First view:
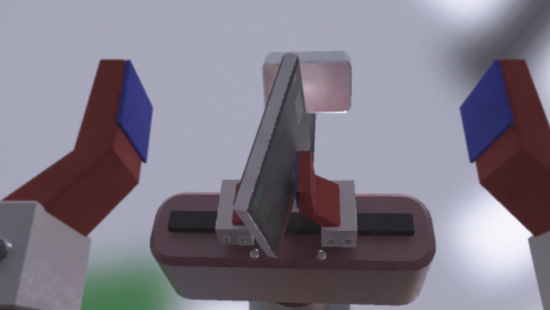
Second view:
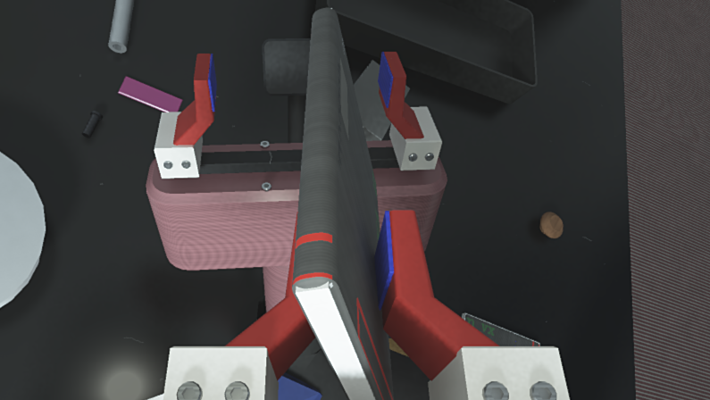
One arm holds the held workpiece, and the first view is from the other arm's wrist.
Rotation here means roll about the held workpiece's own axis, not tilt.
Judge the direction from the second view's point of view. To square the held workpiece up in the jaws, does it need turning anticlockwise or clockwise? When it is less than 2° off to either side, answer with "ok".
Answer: Clockwise

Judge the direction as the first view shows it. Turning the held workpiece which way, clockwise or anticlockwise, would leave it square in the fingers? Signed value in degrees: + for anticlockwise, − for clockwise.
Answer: 15

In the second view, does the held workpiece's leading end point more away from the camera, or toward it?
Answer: Away

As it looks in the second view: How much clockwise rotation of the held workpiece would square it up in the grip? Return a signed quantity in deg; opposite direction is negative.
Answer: 15
